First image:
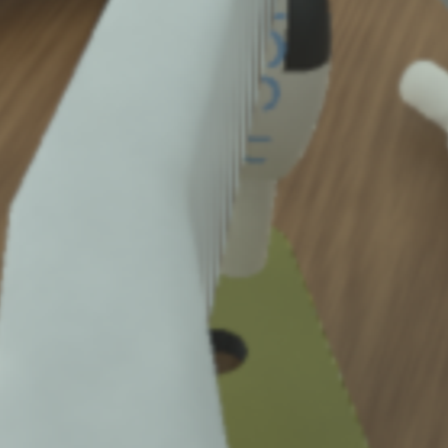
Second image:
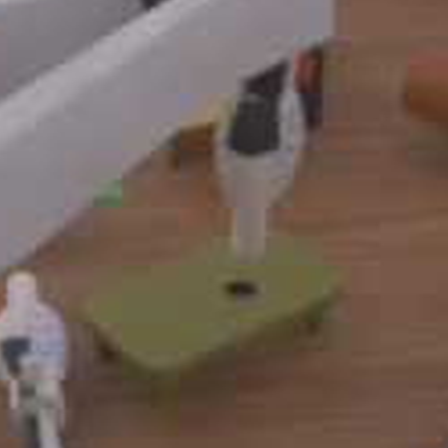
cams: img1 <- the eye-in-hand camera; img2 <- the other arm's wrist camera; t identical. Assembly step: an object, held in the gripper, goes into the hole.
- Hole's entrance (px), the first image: (213, 351)
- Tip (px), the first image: (234, 257)
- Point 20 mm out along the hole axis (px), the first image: (209, 195)
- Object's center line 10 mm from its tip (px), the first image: (244, 177)
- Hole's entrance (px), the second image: (240, 290)
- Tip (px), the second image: (246, 247)
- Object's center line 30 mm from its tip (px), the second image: (261, 121)
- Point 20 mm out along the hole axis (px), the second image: (241, 208)
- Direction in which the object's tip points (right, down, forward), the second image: [-0.07, 0.62, 0.78]
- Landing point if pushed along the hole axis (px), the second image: (245, 296)
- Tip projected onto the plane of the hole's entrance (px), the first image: (236, 350)
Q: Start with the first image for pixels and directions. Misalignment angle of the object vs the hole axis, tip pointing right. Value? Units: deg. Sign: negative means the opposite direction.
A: -6.9
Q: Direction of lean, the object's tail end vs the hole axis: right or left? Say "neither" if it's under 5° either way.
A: Right
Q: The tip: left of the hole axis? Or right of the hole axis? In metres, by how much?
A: Right, 0.002 m
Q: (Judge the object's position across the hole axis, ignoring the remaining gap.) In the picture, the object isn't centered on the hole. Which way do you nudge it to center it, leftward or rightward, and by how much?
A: Leftward, 2 mm
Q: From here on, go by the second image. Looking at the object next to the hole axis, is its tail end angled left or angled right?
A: Right
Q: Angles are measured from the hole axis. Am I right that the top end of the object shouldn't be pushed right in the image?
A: Yes
